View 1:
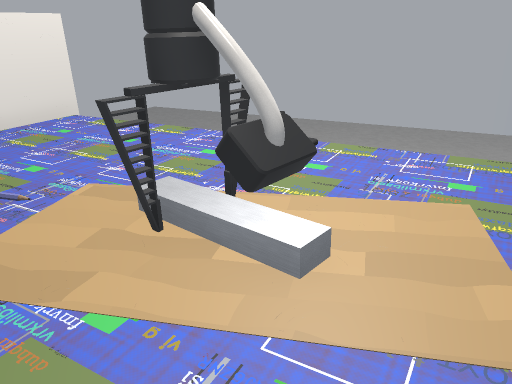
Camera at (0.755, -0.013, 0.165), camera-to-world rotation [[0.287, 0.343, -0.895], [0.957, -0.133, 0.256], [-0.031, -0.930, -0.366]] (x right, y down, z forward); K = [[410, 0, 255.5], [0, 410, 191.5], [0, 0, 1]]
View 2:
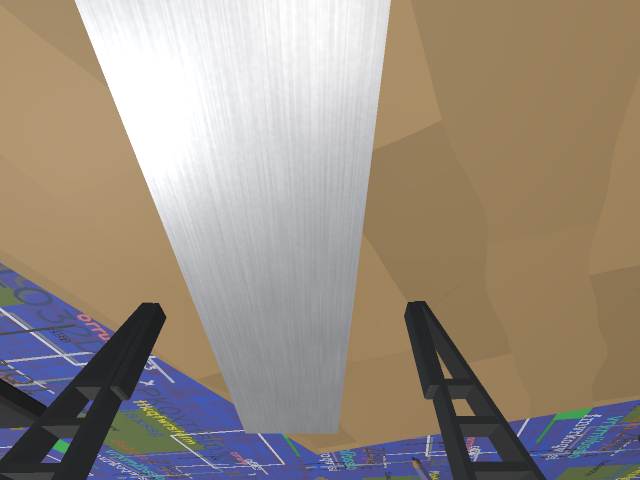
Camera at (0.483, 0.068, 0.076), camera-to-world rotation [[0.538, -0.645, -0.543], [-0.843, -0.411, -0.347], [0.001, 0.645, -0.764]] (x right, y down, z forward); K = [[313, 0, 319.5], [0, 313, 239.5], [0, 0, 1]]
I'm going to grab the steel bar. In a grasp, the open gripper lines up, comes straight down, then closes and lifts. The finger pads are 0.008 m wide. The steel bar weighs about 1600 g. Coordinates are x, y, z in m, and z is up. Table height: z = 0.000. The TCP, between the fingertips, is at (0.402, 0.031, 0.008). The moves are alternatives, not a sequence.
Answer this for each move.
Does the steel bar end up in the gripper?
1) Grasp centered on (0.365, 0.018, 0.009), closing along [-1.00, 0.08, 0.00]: No
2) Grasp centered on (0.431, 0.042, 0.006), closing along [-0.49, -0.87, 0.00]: No
